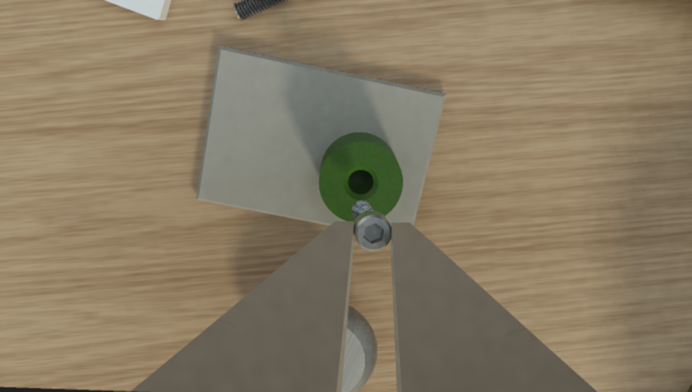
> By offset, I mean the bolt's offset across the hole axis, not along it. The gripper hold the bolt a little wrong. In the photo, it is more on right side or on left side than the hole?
Left side
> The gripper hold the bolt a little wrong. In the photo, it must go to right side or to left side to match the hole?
Right side
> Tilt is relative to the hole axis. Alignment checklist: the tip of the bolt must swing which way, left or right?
right
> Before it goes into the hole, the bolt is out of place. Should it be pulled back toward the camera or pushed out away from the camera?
Pulled back
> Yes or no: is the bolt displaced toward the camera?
No
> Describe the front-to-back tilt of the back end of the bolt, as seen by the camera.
Leaning toward the camera
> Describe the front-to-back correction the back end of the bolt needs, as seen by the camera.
Leaning away from the camera
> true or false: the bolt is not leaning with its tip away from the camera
false
